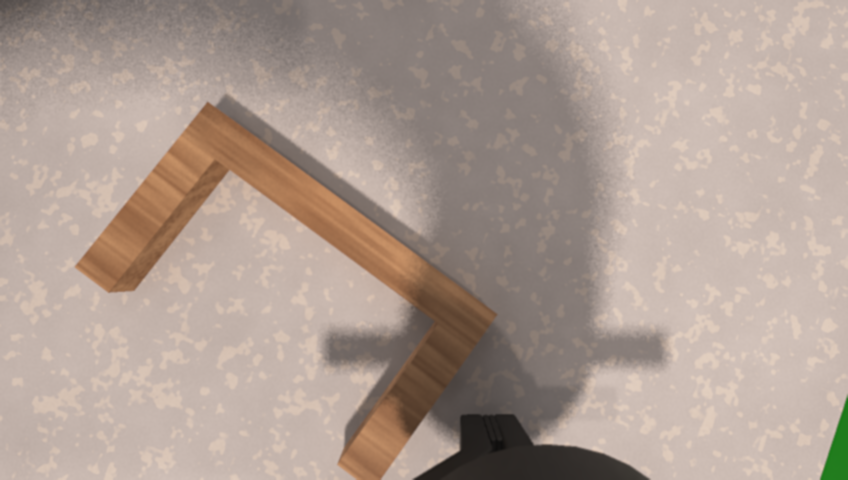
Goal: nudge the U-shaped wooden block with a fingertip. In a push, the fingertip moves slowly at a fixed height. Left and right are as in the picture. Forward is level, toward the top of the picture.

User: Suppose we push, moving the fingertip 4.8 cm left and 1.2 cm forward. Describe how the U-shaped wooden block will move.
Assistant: It slides, and turns clockwise by about 15° (seen from above).

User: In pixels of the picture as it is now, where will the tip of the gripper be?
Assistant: (348, 397)

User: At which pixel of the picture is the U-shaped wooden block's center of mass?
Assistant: (312, 264)

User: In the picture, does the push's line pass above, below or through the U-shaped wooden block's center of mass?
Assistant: Below it

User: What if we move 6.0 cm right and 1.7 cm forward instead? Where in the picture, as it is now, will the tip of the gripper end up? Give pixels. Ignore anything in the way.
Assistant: (657, 381)

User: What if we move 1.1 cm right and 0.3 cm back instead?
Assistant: (520, 441)
